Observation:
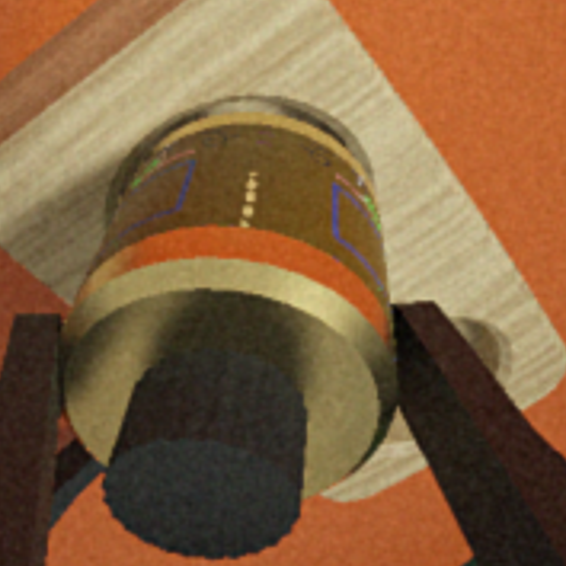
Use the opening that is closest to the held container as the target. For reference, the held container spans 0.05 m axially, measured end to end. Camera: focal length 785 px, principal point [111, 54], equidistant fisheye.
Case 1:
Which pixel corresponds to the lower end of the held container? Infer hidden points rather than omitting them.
[251, 224]
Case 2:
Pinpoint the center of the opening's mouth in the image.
[242, 217]
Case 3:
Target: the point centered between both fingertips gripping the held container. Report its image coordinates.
[226, 335]
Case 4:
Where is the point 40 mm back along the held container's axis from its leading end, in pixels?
[215, 428]
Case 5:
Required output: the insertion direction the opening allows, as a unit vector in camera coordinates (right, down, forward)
[0.00, -0.41, 0.91]
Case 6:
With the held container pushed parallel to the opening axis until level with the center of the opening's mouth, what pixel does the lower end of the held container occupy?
[245, 200]
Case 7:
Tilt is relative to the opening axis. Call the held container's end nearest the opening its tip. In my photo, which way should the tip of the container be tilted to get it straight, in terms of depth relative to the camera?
Toward the camera
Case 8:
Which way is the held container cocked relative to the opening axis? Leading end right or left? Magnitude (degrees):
Right, 11.8°
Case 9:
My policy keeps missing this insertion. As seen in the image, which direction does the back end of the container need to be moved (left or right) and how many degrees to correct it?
Right, 11.8 degrees
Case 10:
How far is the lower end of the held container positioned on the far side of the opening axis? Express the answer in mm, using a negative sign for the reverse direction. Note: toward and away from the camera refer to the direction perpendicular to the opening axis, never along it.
-3
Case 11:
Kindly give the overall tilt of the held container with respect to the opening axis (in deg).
14.7°
